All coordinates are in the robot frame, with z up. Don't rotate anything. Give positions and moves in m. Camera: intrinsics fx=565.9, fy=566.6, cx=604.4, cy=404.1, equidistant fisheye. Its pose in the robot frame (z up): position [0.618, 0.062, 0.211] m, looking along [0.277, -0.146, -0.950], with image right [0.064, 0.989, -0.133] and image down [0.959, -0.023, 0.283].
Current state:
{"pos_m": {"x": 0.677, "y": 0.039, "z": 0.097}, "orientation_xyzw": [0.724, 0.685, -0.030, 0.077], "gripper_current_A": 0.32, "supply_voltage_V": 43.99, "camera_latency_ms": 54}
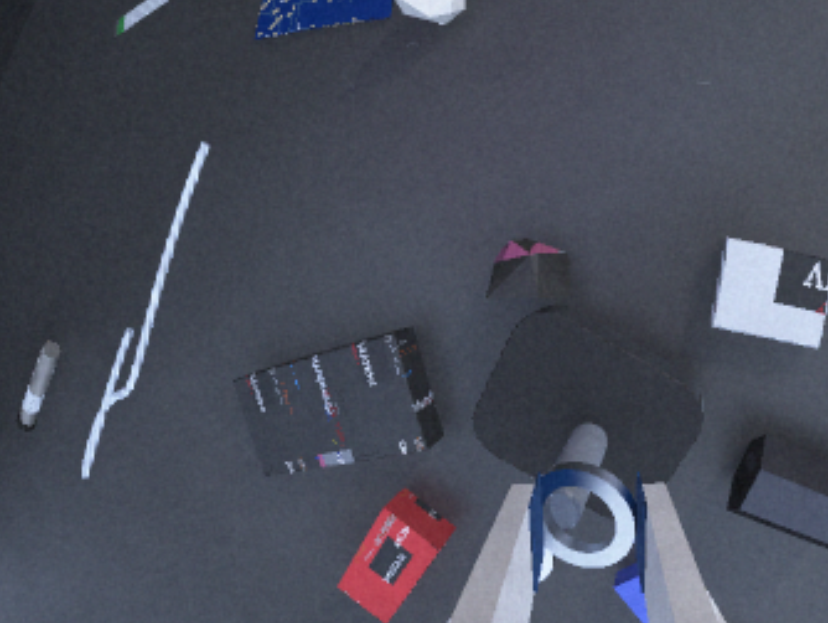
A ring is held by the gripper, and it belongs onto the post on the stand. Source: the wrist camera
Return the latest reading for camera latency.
54 ms
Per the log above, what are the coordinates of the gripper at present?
{"x": 0.677, "y": 0.039, "z": 0.097}
